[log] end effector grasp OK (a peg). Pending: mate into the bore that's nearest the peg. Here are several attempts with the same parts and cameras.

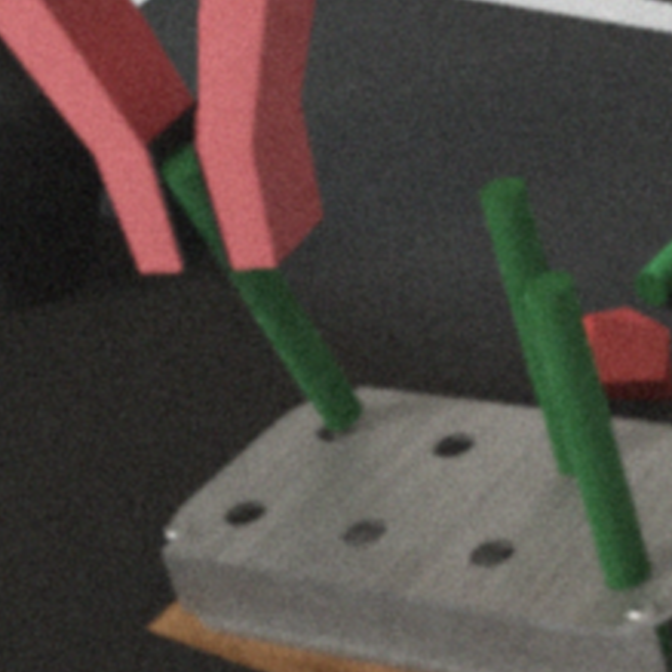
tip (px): (343,414)
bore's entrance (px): (337,429)
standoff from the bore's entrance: 3 mm

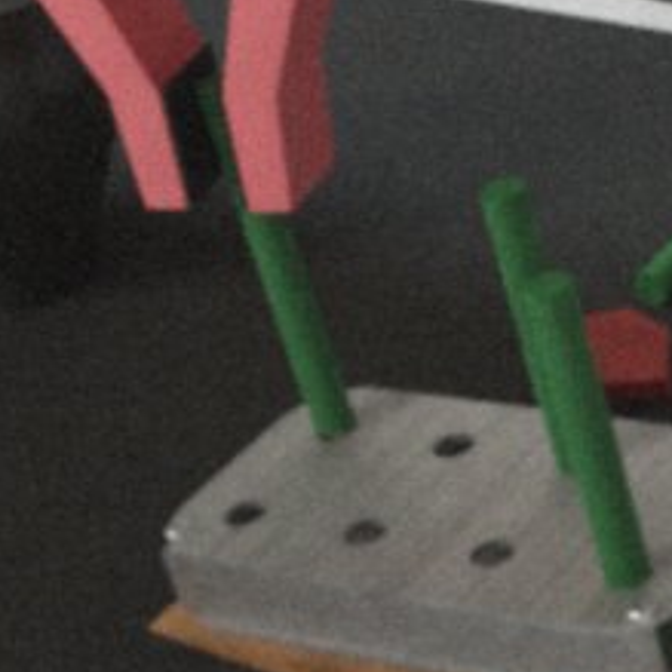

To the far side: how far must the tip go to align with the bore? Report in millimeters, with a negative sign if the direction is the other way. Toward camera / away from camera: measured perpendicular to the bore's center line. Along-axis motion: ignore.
0
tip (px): (336,425)
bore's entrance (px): (337,429)
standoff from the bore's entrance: 1 mm

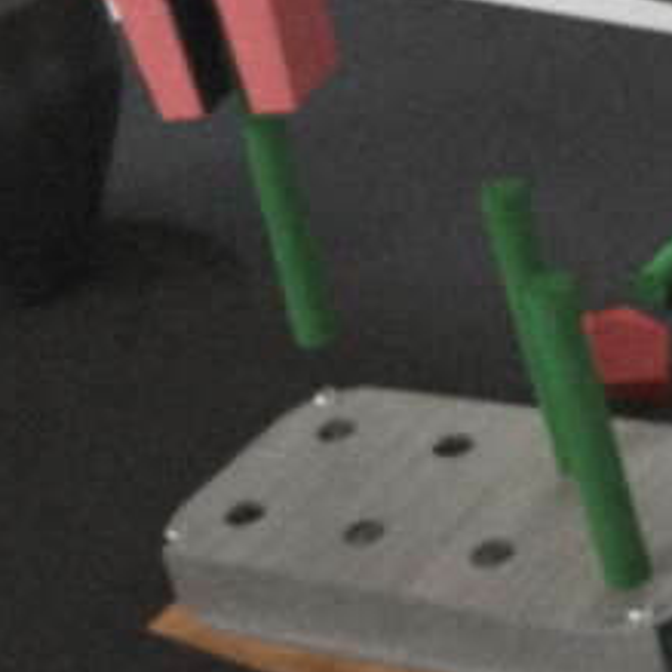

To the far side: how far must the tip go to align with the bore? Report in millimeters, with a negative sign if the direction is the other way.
-4
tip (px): (318,338)
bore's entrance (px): (337,429)
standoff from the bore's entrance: 17 mm

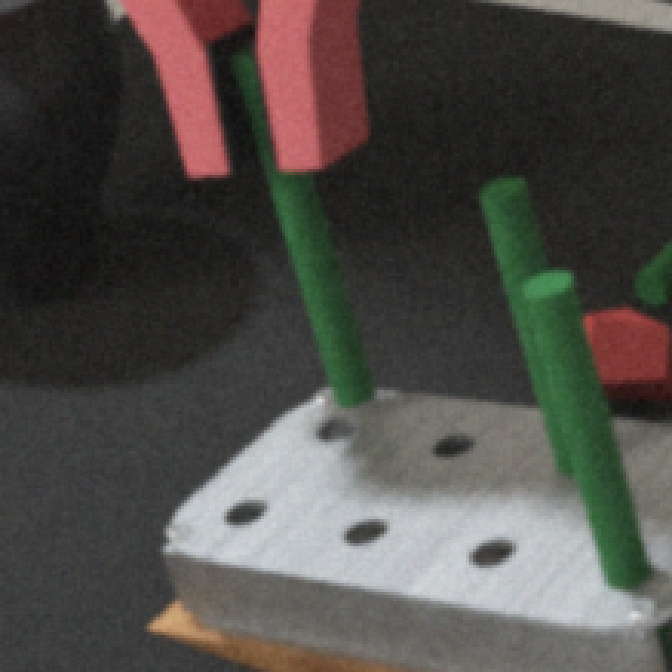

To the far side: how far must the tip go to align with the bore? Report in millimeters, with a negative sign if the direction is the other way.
-2
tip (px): (357,398)
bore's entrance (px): (337,429)
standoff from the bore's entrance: 3 mm

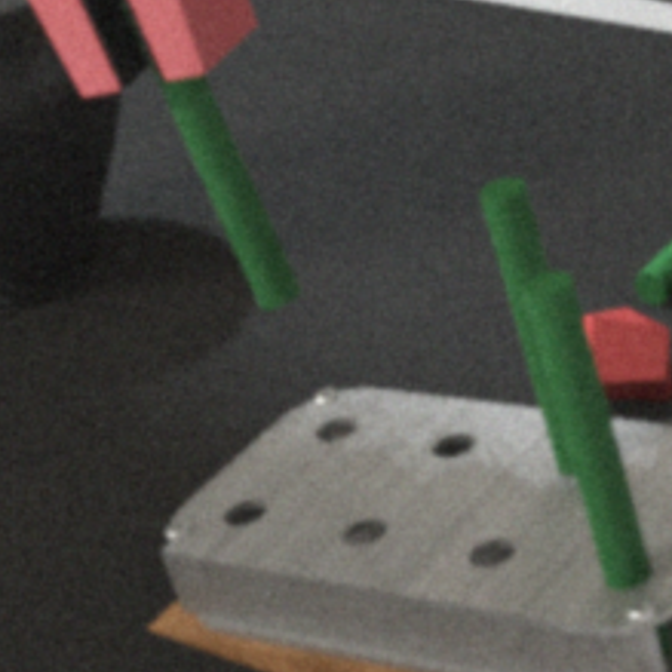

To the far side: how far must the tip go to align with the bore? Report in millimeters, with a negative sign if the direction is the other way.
3
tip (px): (281,298)
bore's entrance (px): (337,429)
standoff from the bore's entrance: 30 mm

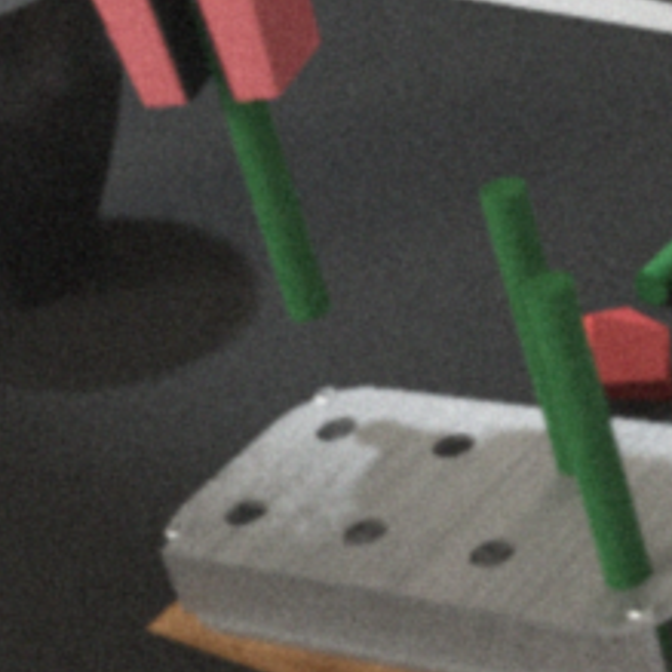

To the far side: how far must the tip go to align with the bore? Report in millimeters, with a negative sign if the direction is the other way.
-3
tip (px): (310,310)
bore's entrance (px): (337,429)
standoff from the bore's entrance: 23 mm

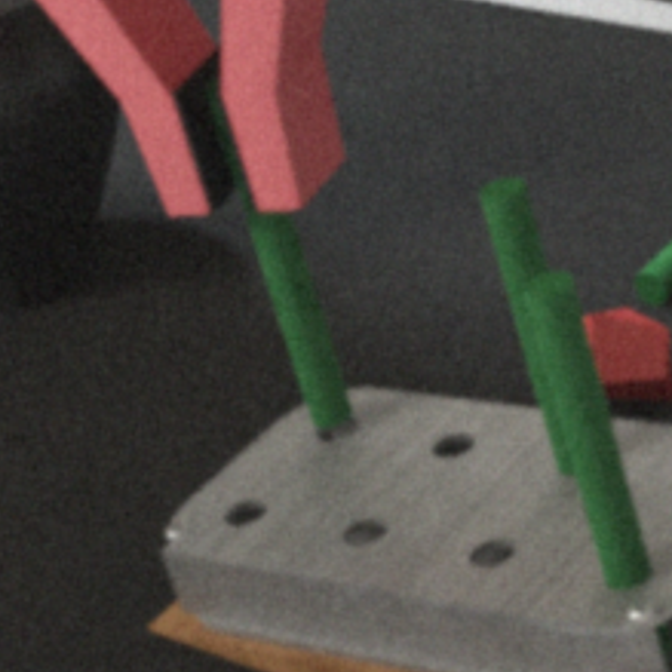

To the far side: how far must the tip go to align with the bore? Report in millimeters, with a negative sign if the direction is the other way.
0
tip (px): (333,416)
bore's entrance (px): (337,429)
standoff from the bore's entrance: 3 mm

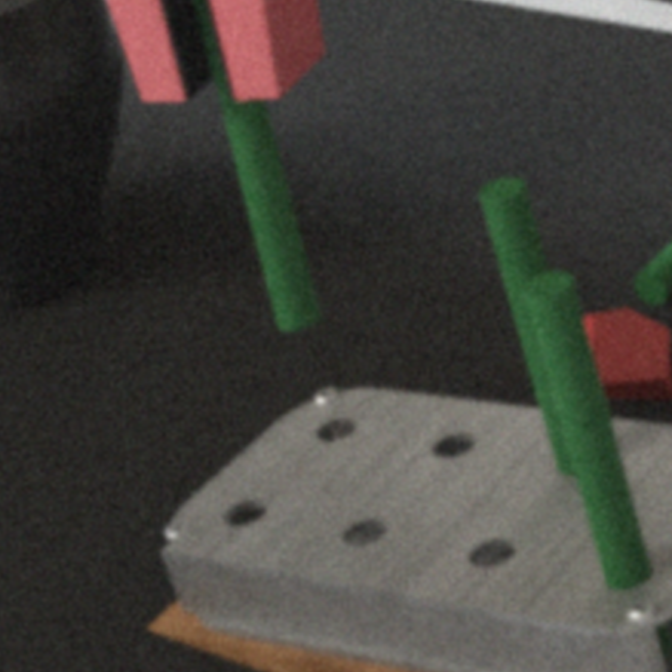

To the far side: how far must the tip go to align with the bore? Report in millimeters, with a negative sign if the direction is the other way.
1
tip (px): (299,320)
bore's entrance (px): (337,429)
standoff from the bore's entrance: 24 mm
